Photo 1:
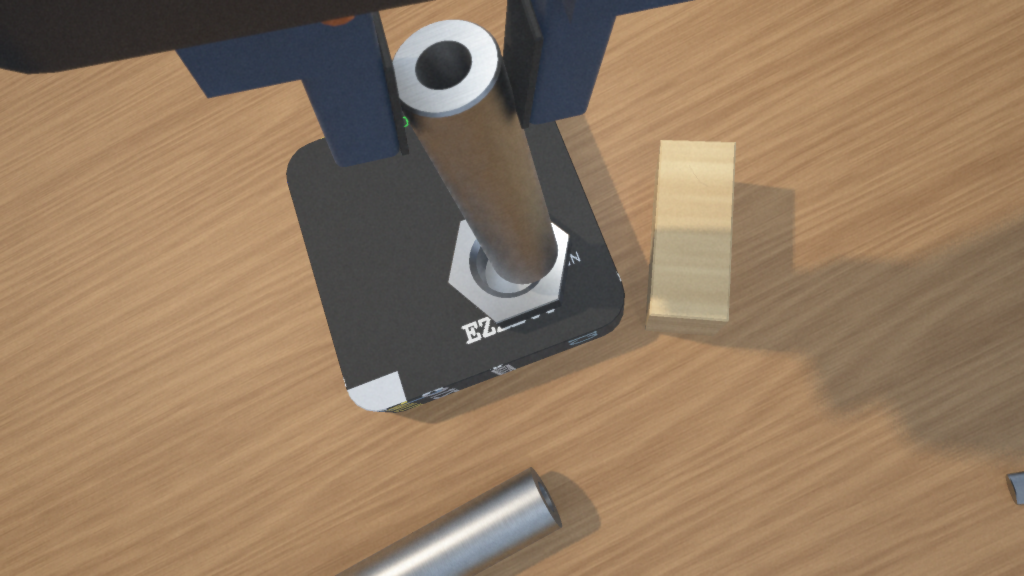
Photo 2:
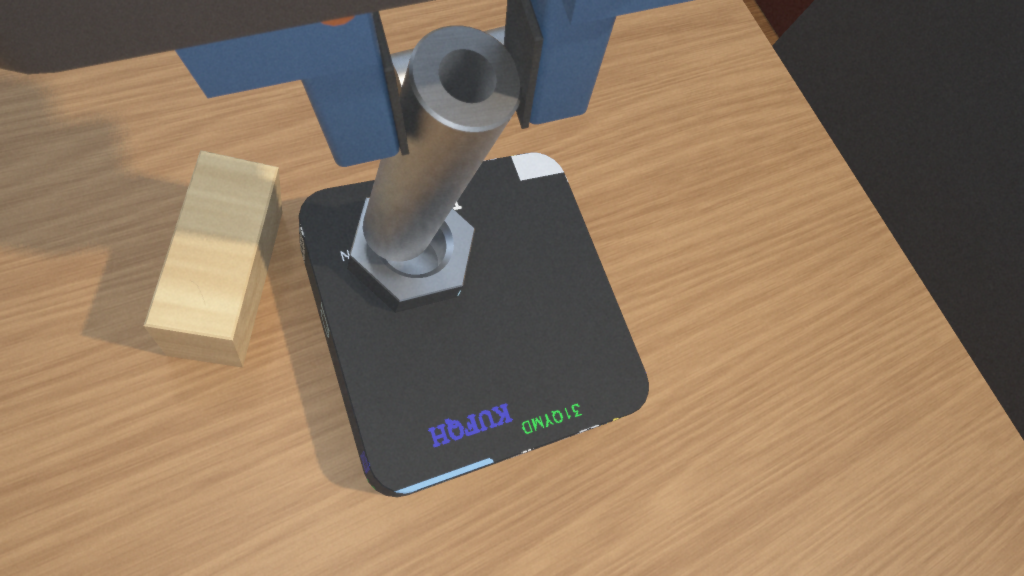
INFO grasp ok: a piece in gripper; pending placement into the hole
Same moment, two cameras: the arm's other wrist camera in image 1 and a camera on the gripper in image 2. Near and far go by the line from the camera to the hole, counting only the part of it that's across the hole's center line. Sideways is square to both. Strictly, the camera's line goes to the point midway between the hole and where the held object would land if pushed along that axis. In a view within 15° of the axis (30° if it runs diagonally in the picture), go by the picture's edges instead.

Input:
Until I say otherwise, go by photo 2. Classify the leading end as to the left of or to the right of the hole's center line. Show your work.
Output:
Leading end at (397, 228), hole at (414, 241)
Gap along the axis ≈ 8.0 mm
Pushed straight in, it lands at (394, 239)
Its miss has a component of 19.6 px to the left
Scale that way ≈ 3.21 px/mm
Offset = 19.6 / 3.21 = 6.1 mm
So: left

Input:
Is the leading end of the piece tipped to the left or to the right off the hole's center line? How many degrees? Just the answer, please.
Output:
3° left

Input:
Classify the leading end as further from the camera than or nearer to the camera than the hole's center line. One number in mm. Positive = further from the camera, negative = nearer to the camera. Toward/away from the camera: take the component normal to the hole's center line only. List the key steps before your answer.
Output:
Photo 2: leading end at (397, 228), hole at (414, 241)
Photo 1: leading end at (523, 251), hole at (507, 259)
Let g be the gap along the axis, d the offset away from photo 2's camera, and s the offset to the right in photo 2
s ≈ -6.1 mm
In photo 2 it looks 2.0 mm out along the axis: 0.43 g + 0.9 d + 0.03 s = 2.0
In photo 1 it looks -0.8 mm out along the axis: 0.29 g - 0.68 d + 0.67 s = -0.8
Solving: g = 8.0 mm, d = -1.4 mm
So: -1.4
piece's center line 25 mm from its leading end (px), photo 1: (508, 216)
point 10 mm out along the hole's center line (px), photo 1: (502, 251)
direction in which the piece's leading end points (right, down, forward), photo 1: [0.18, 0.33, 0.93]
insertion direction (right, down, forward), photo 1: [0.16, 0.21, 0.97]
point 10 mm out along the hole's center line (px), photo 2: (419, 227)
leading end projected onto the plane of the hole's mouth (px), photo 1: (527, 258)
